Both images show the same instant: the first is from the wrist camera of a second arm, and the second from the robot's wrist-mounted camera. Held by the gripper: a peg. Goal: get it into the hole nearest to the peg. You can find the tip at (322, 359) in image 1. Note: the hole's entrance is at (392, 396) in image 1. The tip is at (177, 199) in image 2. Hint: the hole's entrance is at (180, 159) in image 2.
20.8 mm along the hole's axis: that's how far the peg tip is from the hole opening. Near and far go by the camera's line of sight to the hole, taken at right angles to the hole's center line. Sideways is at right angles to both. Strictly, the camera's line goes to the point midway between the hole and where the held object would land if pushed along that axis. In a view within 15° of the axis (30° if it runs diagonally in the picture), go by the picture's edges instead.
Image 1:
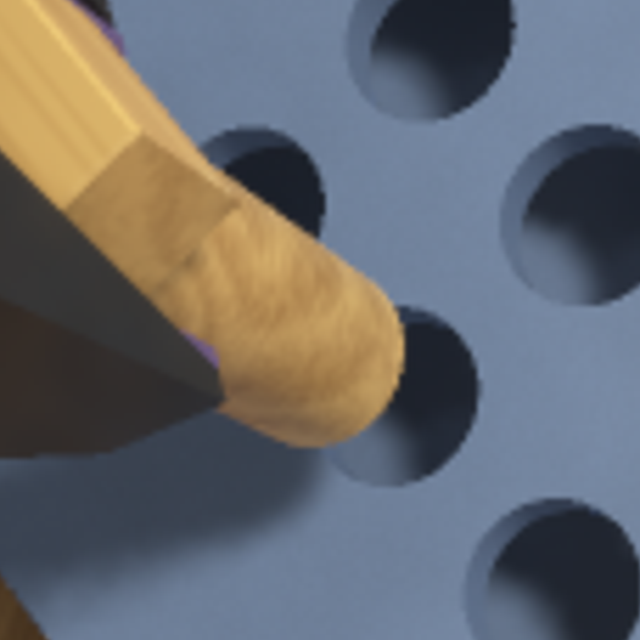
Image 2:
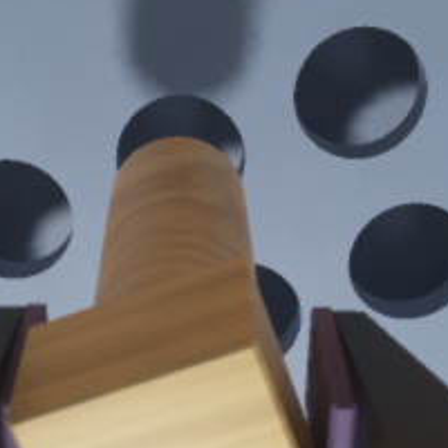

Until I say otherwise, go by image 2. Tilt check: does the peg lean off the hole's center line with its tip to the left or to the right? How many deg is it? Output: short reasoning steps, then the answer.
Tip at (177, 199)
50 mm back along its center line: (176, 353)
If it were straight, that would be at (174, 353)
The difference has a component of 1.8 px to the right
At about 9.32 px/mm, that's 1.8 / 9.32 = 0.2 mm
Its back end leans asin(0.2 / 50) = 0° that way
So: 0 deg

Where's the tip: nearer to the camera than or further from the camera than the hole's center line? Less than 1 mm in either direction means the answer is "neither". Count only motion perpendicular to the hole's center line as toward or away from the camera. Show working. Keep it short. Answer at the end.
Image 2: tip at (177, 199), hole at (180, 159)
Image 1: tip at (322, 359), hole at (392, 396)
Let g be the gap along the axis, d the offset away from image 2's camera, and s the offset to the right in image 2
s ≈ -0.3 mm
In image 2 it looks 5.7 mm out along the axis: 0.3 g + 0.96 d = 5.7
In image 1 it looks 8.3 mm out along the axis: 0.4 g - 0.58 d + 0.71 s = 8.3
Solving: g = 20.6 mm, d = -0.5 mm
So: neither

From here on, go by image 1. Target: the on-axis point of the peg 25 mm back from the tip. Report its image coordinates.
(226, 300)

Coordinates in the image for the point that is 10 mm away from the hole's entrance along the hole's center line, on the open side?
(361, 377)

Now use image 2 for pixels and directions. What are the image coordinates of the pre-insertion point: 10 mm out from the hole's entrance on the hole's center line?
(180, 179)

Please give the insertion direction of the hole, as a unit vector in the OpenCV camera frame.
[0.02, -0.48, 0.88]

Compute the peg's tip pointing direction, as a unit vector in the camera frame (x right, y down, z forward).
[0.02, -0.47, 0.88]

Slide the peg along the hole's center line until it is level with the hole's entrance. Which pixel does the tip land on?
(178, 156)

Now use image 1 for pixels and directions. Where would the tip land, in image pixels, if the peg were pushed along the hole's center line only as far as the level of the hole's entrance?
(389, 400)
